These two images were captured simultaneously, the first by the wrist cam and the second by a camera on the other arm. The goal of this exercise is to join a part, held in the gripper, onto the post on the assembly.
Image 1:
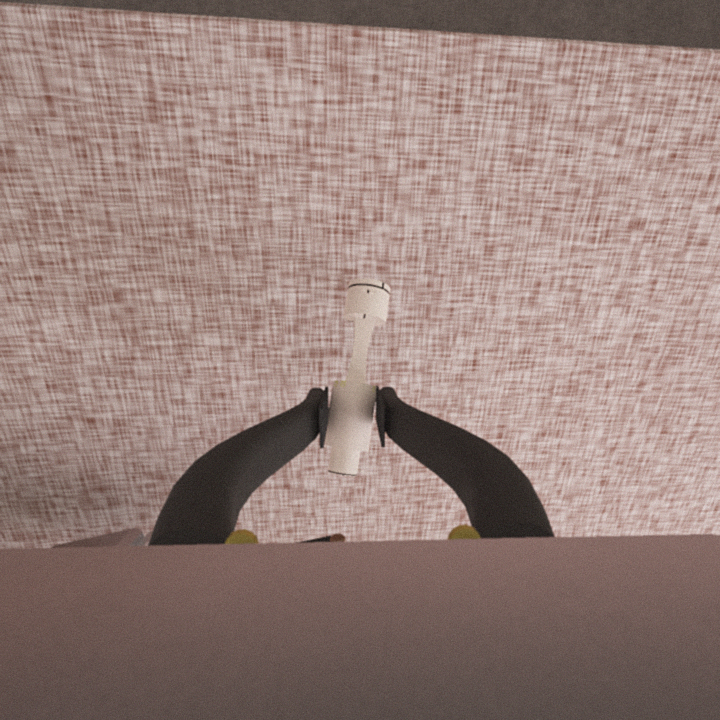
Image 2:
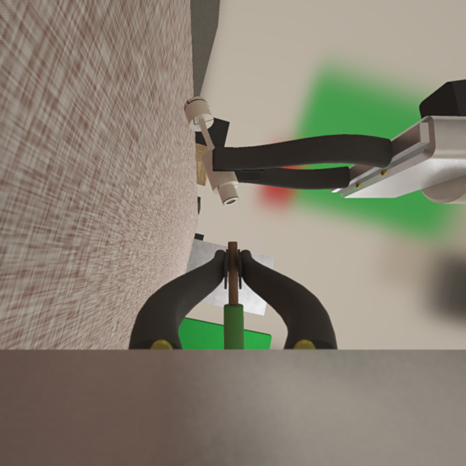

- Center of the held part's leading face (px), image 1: (342, 473)
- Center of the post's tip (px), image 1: (337, 536)
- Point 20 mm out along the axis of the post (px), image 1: (336, 494)
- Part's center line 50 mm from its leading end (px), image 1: (358, 362)
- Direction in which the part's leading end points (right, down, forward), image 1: [-0.14, 0.98, -0.17]
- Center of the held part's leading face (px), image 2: (231, 201)
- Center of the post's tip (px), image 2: (232, 241)
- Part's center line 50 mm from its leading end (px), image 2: (209, 144)
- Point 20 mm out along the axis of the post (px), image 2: (232, 213)
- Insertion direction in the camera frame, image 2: [0.01, 1.00, -0.08]
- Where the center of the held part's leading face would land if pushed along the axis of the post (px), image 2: (231, 241)
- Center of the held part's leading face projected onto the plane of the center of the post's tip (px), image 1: (343, 535)
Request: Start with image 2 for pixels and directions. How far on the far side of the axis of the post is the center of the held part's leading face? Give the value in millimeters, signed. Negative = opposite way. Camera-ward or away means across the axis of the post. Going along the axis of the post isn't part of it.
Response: 2.4
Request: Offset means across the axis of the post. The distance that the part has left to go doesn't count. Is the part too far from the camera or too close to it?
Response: Too far from the camera, by 2.4 mm.
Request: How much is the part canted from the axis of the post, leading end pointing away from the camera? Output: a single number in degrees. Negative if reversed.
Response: -8
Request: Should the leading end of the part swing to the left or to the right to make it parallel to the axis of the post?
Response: Left
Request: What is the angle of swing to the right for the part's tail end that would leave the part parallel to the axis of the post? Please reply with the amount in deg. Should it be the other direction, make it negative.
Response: 19
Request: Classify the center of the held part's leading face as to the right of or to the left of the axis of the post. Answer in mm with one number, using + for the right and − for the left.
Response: -0.8
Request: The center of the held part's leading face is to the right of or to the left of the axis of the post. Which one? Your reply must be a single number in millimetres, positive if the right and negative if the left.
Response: -0.8
